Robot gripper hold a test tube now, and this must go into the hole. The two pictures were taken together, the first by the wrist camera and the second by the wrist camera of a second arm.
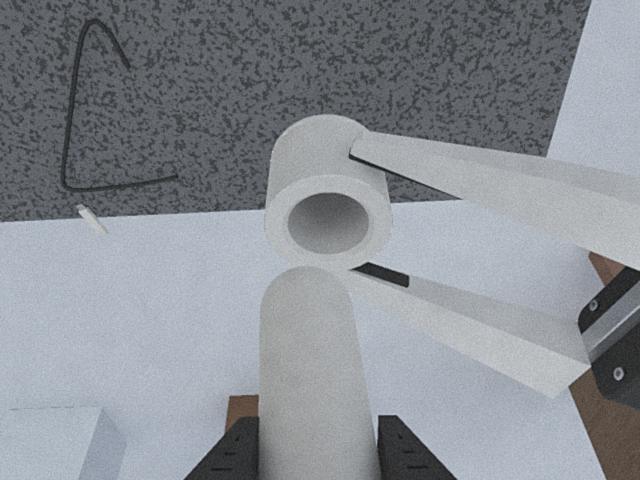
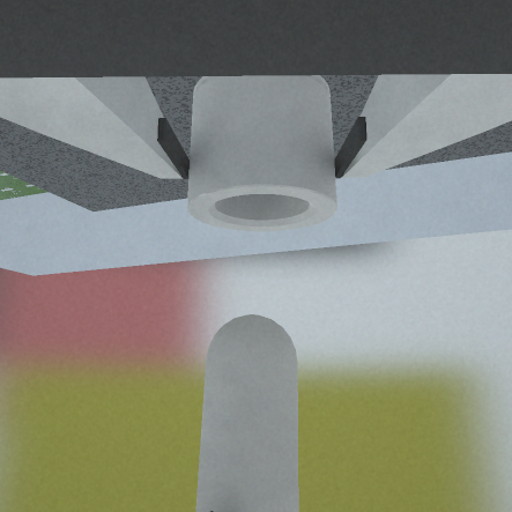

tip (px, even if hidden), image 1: (303, 279)
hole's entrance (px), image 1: (328, 228)
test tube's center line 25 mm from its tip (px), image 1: (309, 349)
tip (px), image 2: (253, 316)
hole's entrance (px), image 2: (262, 211)
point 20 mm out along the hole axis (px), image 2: (262, 279)
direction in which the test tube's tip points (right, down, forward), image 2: [0.03, -0.89, 0.45]
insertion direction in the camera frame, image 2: [0.00, -0.92, 0.39]
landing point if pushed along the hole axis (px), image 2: (253, 220)
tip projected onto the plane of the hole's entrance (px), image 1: (304, 216)

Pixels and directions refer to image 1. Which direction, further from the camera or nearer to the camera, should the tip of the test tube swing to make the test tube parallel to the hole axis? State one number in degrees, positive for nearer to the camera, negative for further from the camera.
0

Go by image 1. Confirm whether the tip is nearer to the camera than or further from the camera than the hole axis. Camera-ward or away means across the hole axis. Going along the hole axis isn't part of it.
nearer

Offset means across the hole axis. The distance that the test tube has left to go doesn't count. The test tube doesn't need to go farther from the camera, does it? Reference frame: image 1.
Yes, it does.

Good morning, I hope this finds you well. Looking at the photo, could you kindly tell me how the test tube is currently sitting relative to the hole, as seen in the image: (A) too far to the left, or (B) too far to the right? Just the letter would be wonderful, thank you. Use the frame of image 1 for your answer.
A

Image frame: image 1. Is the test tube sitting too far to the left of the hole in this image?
Yes

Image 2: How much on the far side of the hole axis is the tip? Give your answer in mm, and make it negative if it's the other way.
9.2

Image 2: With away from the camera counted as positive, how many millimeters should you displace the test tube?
-9.2 mm
